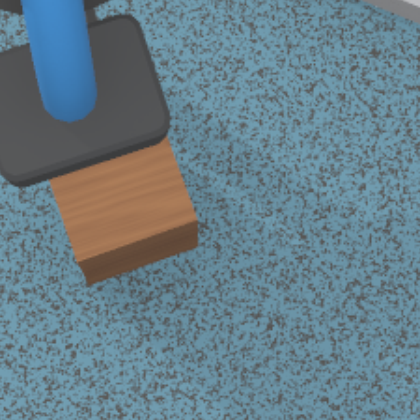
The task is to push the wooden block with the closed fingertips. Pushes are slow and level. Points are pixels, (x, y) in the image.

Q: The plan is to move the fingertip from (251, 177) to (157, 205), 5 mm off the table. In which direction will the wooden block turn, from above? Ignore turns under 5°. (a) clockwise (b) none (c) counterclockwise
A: b

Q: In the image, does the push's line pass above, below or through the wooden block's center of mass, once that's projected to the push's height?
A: Through it

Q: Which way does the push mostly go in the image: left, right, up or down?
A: left
